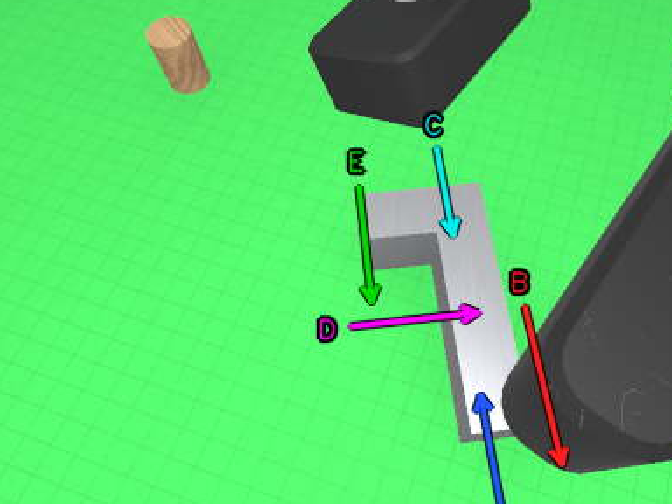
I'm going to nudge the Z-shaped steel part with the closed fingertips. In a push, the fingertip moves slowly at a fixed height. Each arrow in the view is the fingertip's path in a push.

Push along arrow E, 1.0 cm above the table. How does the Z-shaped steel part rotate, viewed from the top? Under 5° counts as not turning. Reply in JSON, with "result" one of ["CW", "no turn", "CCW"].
{"result": "CCW"}
